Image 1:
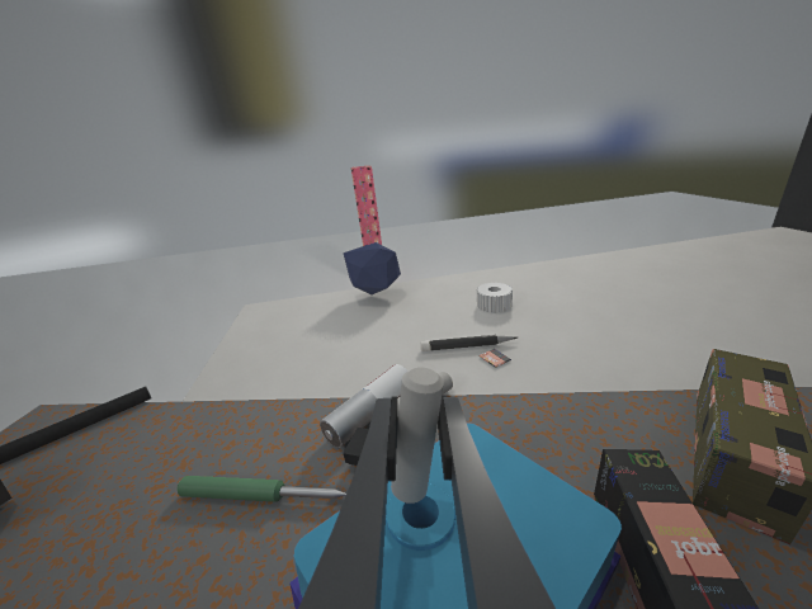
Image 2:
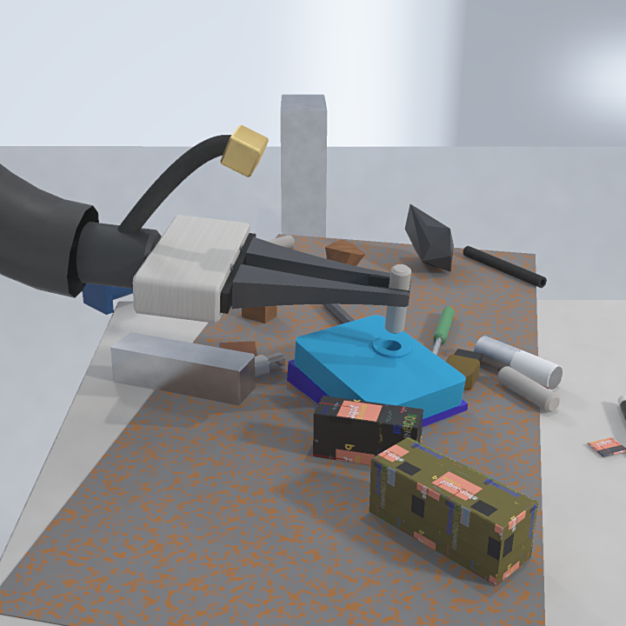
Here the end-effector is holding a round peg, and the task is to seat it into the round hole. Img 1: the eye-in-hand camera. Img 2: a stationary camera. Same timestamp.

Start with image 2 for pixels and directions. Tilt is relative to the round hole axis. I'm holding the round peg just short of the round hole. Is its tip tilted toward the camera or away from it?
Away from the camera.
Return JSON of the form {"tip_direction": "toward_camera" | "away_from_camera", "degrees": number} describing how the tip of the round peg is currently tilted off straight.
{"tip_direction": "away_from_camera", "degrees": 6}
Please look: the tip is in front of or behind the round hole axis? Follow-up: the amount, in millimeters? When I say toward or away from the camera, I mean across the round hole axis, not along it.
4.8 mm behind
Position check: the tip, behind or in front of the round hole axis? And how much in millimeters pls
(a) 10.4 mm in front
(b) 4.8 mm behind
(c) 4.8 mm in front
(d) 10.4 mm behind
b
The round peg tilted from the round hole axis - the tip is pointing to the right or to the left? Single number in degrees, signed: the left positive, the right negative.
-1
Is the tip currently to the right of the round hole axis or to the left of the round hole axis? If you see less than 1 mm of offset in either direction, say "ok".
ok
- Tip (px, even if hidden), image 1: (408, 490)
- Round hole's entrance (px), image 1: (420, 511)
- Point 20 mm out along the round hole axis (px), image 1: (420, 474)
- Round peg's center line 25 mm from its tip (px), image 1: (414, 442)
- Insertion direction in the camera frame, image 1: [0.00, 0.93, 0.36]
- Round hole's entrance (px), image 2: (391, 345)
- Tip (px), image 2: (394, 329)
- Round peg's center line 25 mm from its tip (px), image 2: (397, 302)
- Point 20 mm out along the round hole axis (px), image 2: (394, 322)
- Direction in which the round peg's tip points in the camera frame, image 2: [-0.04, 0.82, 0.58]
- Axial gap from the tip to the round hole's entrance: 11.2 mm
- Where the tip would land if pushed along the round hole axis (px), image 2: (392, 342)
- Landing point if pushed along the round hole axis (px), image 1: (409, 510)
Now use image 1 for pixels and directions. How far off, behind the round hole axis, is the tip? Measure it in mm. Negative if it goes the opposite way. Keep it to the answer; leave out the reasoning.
0.4
